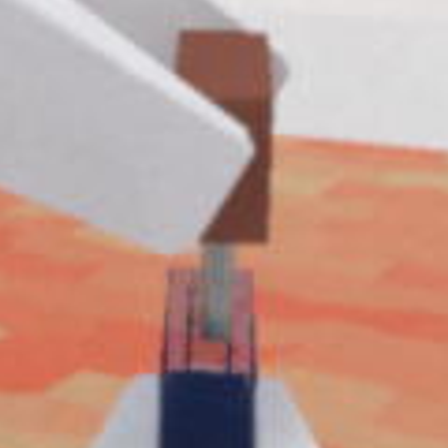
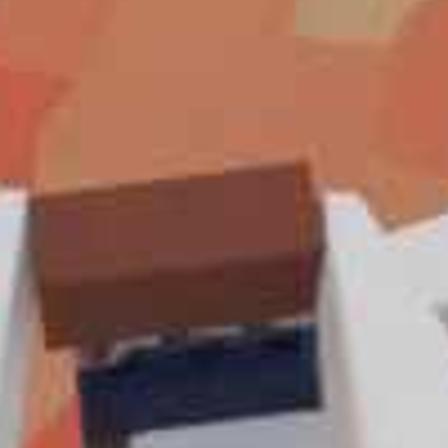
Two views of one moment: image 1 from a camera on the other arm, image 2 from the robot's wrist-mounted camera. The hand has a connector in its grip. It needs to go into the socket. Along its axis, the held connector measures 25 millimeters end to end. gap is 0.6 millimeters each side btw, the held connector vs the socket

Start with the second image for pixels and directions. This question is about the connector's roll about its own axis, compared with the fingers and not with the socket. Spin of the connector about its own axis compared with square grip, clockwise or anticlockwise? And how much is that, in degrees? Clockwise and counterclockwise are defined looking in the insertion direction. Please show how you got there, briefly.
Across its leading end, its midline runs from [78, 352] to [269, 325]
Square in the fingers, that would run from [78, 338] to [270, 339]
So it's rolled about 9° anticlockwise
Answer: anticlockwise, 9°

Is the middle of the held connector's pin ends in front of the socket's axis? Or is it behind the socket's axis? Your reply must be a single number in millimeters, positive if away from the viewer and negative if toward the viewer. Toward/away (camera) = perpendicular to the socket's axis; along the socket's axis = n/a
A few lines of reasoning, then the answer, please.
The second image: leading end at [174, 339], socket at [200, 342]
The first image: leading end at [216, 302], socket at [209, 313]
Let g be the gap along the axis, d the offset away from the second image's camera, and s the offset to the right in the second image
s ≈ -2.5 mm
In the second image it looks 0.2 mm out along the axis: 0.41 g + 0.91 d + 0.02 s = 0.2
In the first image it looks 1.1 mm out along the axis: 0.91 g - 0.07 d - 0.4 s = 1.1
Solving: g = 0.1 mm, d = 0.2 mm
Answer: 0.2

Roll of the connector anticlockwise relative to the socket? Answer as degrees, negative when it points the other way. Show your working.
Across its leading end, its midline runs from [78, 352] to [269, 325]
Matched to the socket, that would run from [78, 352] to [269, 325]
So it's rolled about 0°
Answer: 0
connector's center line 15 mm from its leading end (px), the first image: [220, 159]
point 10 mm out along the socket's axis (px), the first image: [212, 218]
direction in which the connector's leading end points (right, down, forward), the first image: [-0.03, 0.90, 0.44]
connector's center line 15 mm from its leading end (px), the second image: [174, 271]
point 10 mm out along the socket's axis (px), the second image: [201, 298]
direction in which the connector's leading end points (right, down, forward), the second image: [-0.03, 0.49, 0.87]
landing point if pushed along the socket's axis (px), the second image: [174, 339]
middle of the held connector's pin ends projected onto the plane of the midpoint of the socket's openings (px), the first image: [216, 304]
